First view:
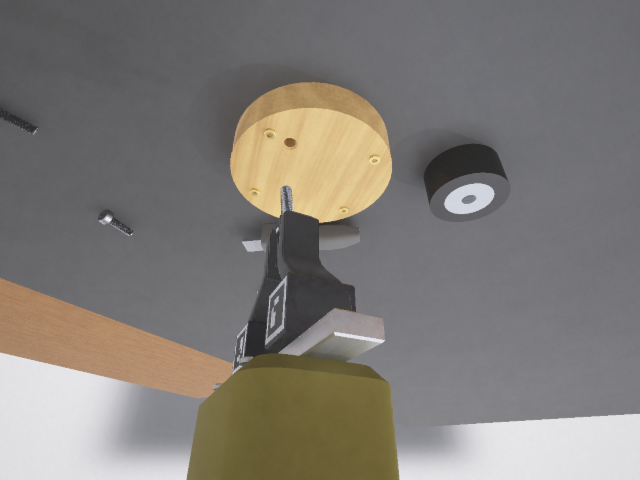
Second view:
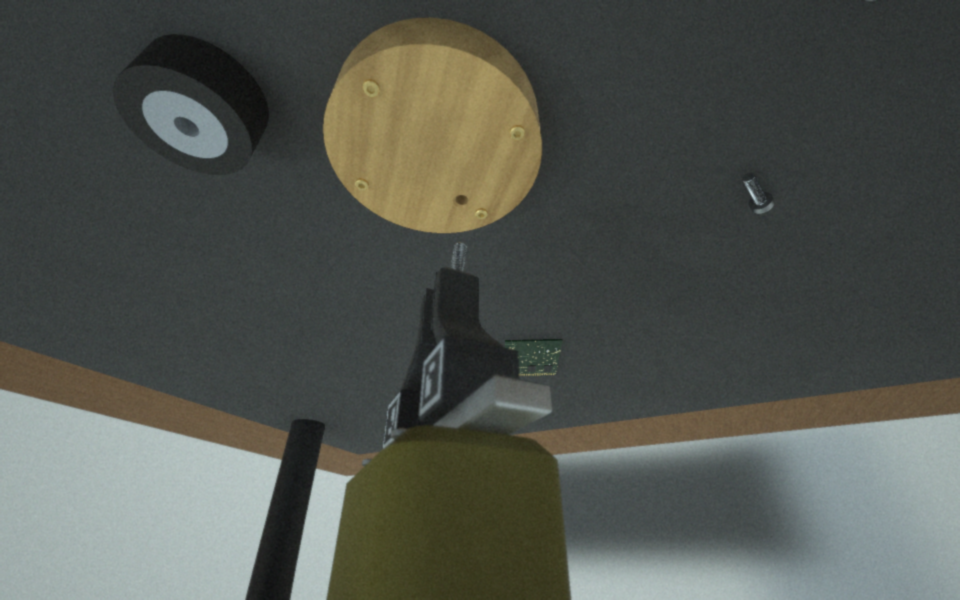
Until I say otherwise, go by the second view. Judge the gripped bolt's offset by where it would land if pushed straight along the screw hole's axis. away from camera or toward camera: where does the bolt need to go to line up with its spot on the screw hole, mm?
away from camera, 1 mm
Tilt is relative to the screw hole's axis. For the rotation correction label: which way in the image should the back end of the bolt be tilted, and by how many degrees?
Right, 5°
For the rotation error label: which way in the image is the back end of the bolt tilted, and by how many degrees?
Left, 5°
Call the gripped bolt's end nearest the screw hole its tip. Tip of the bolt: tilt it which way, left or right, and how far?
5° to the left
